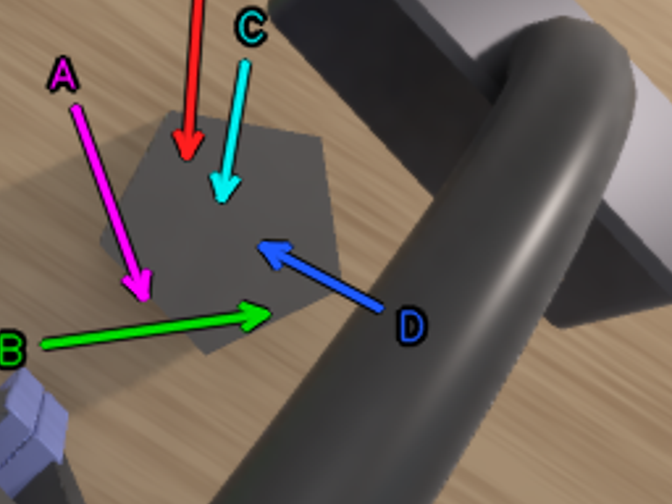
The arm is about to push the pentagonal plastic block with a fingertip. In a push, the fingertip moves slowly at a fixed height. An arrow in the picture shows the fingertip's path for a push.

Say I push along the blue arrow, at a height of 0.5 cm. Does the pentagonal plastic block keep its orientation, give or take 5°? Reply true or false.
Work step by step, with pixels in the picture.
The push goes from [379, 308] to [263, 246].
In the picture, it goes mostly left.
The center of mass is at [221, 223].
The push's line passes through the center of mass.
Pushing left, through the center of mass, slides it with almost no turn.
Answer: true
